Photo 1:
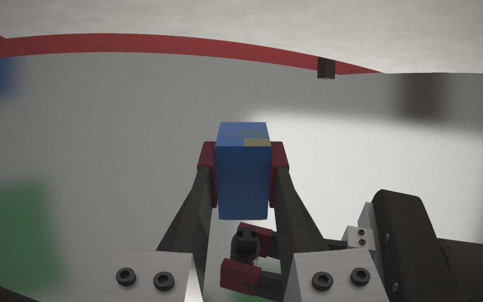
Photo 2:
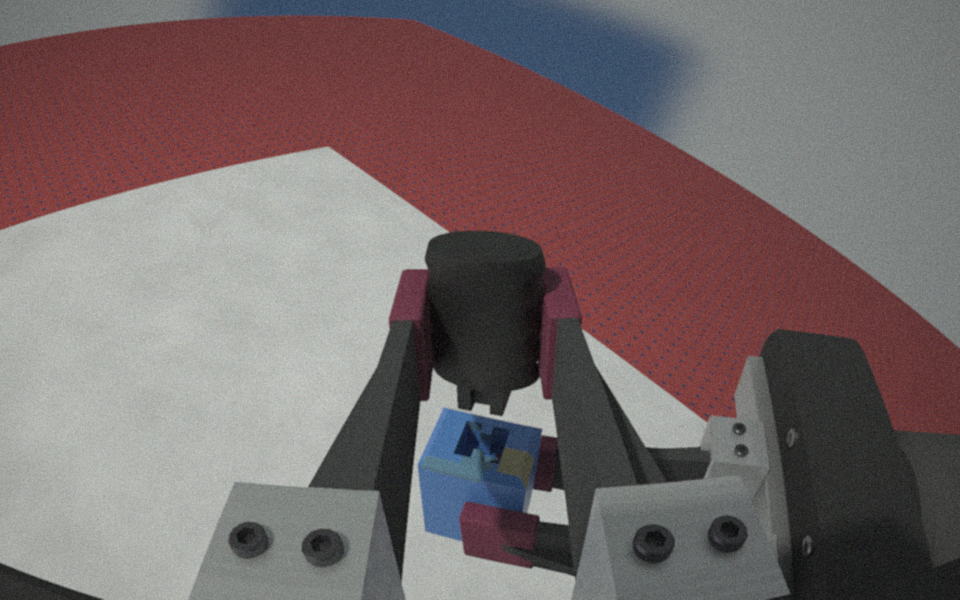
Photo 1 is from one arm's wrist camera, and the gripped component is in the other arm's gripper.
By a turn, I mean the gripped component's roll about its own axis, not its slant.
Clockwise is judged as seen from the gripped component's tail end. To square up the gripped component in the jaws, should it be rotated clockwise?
No

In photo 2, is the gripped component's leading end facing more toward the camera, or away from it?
Away
